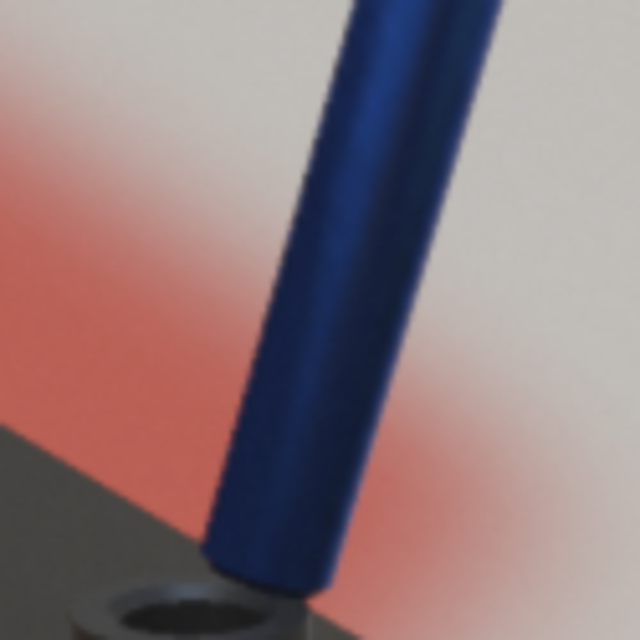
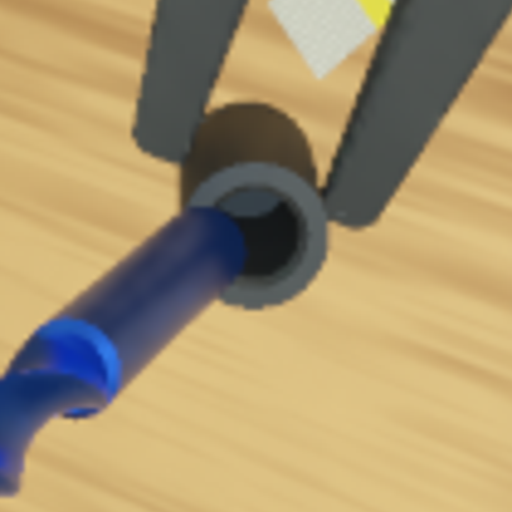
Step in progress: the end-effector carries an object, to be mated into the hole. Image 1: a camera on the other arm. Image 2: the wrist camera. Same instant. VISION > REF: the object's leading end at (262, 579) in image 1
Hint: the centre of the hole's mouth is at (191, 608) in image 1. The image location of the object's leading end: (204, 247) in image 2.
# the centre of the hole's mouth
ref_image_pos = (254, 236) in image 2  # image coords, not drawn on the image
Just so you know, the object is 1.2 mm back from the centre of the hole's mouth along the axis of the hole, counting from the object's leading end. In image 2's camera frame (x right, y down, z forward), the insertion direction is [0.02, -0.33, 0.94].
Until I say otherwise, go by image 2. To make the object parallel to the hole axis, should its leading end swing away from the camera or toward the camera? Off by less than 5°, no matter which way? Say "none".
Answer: none
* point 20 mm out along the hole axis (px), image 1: (186, 318)
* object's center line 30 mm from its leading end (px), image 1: (383, 155)
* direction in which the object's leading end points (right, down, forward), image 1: [-0.28, 0.93, 0.23]
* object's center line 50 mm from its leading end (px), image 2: (55, 382)
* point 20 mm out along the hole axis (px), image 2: (261, 291)
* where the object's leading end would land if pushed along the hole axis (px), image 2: (204, 244)
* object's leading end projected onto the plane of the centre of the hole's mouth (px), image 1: (262, 596)
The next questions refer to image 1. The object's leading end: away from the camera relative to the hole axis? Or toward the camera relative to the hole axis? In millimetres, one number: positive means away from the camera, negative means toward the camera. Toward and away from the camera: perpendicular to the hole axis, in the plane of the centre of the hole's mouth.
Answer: 2.5
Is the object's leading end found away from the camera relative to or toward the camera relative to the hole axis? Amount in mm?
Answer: away, 2.5 mm
